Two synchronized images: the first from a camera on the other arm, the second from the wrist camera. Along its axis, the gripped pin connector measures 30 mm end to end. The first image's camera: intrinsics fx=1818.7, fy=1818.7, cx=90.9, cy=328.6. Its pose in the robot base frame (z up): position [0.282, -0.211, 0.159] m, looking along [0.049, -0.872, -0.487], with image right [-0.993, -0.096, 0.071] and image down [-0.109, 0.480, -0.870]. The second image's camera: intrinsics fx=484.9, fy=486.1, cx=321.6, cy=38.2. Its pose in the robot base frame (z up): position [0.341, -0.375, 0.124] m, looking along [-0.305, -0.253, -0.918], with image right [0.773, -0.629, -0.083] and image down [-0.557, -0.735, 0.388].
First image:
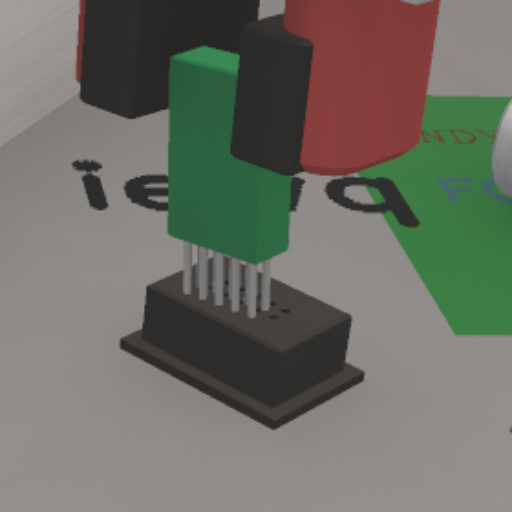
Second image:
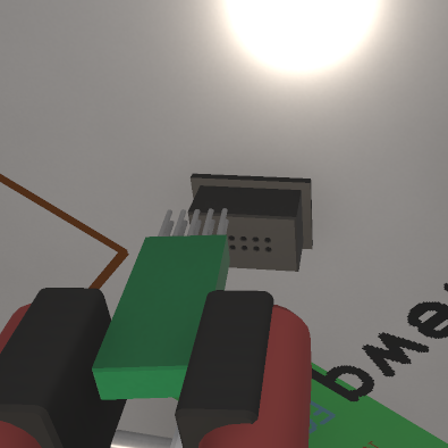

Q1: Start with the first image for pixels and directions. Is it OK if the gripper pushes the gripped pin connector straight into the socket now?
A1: Not yet. Tilt the gripped pin connector's rear end 5 degrees right and 4 degrees closer to the camera, pivoting on its tip. Shift the gripped pin connector 2.9 mm right and 14.2 mm farther from the camera. Then guide it straight in.
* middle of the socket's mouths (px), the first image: (249, 298)
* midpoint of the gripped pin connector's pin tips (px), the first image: (225, 300)
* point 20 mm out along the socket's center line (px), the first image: (267, 157)
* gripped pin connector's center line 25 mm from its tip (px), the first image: (231, 103)
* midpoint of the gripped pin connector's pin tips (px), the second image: (198, 216)
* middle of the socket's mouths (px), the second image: (243, 243)
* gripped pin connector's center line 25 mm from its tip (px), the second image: (159, 347)
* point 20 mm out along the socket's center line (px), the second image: (216, 334)
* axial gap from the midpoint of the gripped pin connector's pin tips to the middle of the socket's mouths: 6.7 mm
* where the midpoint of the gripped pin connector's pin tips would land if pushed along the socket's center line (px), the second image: (208, 192)
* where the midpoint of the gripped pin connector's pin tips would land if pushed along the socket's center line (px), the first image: (219, 348)

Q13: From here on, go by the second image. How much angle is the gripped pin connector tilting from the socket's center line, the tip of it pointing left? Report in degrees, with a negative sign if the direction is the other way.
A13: 6

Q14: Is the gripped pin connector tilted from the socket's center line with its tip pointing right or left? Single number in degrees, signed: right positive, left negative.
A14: -6

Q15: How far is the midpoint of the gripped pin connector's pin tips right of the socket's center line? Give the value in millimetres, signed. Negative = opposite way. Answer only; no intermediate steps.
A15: -10.3

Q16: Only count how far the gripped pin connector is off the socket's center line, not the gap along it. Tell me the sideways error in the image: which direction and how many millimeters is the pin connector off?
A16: Left, 10.3 mm
